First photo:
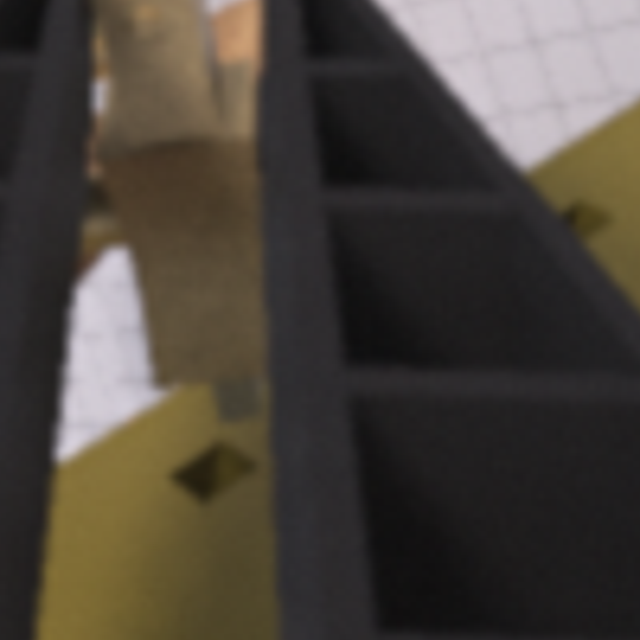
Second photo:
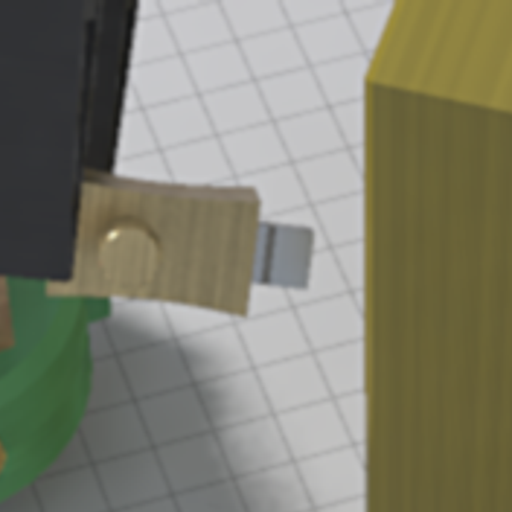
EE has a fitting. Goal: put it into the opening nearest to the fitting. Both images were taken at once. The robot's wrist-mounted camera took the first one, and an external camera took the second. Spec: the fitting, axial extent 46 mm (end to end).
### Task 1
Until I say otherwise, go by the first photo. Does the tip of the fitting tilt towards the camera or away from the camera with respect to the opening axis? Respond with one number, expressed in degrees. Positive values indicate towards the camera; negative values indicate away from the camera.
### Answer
1
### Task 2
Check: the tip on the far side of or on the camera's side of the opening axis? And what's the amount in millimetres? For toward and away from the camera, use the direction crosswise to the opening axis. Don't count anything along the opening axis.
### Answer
camera's side, 0.8 mm
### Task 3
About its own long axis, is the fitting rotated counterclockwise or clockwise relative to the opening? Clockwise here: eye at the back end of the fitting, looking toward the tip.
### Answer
counterclockwise
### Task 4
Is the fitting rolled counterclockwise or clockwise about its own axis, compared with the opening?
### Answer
counterclockwise
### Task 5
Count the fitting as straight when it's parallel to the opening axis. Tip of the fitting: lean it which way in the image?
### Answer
Left
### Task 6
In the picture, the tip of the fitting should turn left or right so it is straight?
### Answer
left
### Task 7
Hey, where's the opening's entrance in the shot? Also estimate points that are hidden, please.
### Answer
[213, 471]
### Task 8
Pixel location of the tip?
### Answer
[241, 397]
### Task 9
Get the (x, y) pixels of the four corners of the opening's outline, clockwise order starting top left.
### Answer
[165, 476], [221, 438], [260, 466], [204, 505]
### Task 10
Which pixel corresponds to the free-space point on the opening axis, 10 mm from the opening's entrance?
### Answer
[227, 378]
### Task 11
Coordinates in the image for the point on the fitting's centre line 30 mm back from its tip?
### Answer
[168, 73]
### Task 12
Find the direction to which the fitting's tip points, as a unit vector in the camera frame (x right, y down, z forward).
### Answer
[0.22, 0.89, 0.40]
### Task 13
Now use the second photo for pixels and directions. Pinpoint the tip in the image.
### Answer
[310, 258]
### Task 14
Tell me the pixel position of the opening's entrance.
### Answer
[387, 286]
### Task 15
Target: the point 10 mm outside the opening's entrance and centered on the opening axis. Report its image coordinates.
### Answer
[295, 265]
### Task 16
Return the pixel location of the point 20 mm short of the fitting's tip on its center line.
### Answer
[120, 236]
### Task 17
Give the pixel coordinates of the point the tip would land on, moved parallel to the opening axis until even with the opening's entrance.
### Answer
[391, 276]
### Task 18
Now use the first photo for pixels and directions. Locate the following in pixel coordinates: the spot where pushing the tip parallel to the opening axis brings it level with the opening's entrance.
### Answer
[227, 480]
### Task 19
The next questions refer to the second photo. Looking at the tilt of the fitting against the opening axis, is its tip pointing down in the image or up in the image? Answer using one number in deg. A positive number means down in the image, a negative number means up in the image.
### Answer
-6
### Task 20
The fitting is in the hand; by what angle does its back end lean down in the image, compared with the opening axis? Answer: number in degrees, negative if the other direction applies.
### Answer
6
